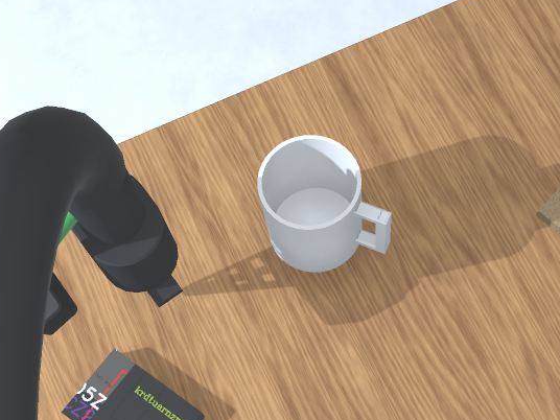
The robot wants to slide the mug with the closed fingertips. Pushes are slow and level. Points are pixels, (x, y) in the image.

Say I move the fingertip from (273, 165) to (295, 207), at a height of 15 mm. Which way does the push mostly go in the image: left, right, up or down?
down

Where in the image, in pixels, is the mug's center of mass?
(319, 212)

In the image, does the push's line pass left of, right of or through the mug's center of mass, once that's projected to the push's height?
Left of it

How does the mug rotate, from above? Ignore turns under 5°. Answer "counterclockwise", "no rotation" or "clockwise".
counterclockwise
